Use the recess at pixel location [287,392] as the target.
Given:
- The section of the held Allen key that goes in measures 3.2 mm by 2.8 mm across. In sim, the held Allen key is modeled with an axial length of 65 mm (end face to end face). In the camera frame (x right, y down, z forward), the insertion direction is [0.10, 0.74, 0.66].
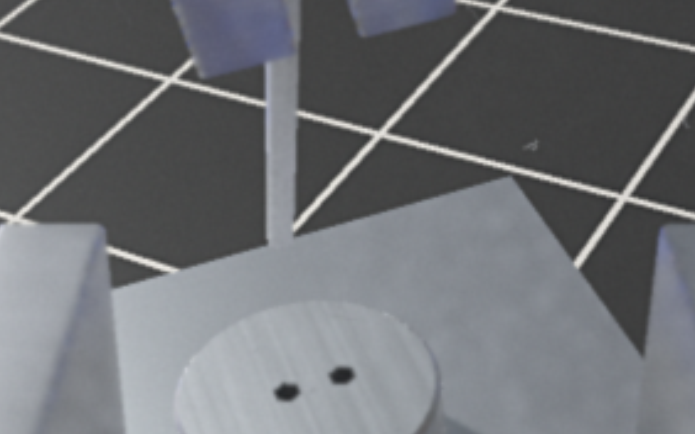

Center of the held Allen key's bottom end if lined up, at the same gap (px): (262, 255)
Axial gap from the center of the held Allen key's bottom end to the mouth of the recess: 21.9 mm

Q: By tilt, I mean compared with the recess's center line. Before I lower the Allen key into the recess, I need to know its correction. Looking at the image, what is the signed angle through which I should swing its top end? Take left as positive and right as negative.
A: 5.0°

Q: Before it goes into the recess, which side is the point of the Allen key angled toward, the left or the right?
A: It's angled toward the left.

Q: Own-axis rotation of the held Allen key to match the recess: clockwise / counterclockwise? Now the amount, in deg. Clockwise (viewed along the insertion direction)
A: Can't tell exactly from this view: probably between 5.0° clockwise and 27.0° counterclockwise. I'd look again from closer, or from another side.

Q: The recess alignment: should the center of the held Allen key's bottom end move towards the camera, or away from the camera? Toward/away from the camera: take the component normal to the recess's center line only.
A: Towards

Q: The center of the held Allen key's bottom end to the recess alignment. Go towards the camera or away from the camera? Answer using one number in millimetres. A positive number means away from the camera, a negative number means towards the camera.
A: -2.4
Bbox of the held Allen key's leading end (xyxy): [267, 228, 292, 250]

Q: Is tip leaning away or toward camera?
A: away
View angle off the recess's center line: 45.8°
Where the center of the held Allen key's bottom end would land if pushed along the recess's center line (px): (302, 375)
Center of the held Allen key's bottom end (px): (280, 239)
